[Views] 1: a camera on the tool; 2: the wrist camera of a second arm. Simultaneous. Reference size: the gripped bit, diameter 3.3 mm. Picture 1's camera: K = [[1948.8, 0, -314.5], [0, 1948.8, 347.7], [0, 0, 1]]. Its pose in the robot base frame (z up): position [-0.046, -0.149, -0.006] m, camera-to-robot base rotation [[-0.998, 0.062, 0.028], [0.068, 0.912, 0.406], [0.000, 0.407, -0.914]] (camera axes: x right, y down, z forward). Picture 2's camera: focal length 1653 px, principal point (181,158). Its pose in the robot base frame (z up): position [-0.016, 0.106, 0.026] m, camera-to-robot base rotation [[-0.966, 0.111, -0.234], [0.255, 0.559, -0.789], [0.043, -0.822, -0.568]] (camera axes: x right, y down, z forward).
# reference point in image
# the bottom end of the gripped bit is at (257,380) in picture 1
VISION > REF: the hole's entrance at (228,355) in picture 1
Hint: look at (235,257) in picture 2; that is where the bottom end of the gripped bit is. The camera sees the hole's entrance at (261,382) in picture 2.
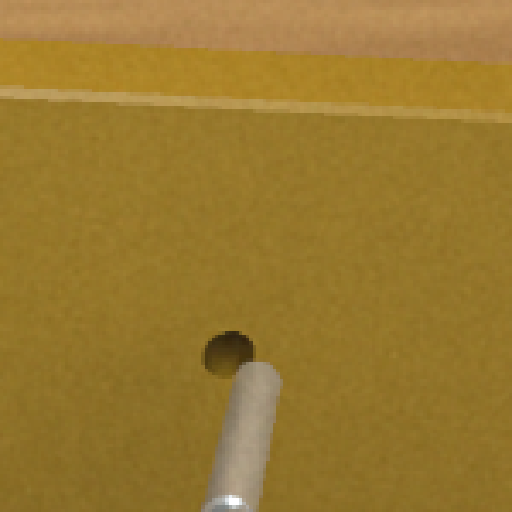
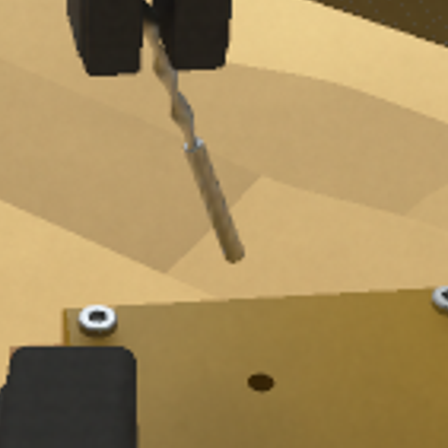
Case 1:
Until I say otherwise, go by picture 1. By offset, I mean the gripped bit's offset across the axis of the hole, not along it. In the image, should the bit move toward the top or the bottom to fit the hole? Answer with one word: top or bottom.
bottom

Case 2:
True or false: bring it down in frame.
True

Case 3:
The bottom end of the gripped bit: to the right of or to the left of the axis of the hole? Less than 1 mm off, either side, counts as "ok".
Left

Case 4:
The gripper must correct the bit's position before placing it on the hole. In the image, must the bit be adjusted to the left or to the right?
To the right

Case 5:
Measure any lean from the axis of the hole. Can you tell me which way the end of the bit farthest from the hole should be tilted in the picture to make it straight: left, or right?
Right

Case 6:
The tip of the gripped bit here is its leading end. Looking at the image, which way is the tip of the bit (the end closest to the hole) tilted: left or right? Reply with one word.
right
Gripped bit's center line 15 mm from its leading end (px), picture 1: (239,467)
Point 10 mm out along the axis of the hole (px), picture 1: (261,407)
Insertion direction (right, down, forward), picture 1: [0.00, -0.41, 0.91]
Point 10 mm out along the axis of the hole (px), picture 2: (265,335)
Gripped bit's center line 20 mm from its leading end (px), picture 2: (198,159)
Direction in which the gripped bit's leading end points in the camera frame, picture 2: [0.29, 0.76, 0.58]
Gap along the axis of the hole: 20.4 mm
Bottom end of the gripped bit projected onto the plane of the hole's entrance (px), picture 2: (227,355)
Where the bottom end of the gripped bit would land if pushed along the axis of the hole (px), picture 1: (190,275)

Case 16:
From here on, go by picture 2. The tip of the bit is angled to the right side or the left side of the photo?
It is angled to the right side.

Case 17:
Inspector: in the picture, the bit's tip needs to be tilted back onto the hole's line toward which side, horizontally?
Left

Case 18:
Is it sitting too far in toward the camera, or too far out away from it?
Too far out away from it

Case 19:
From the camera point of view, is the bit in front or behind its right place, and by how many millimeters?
Behind, 5.8 mm
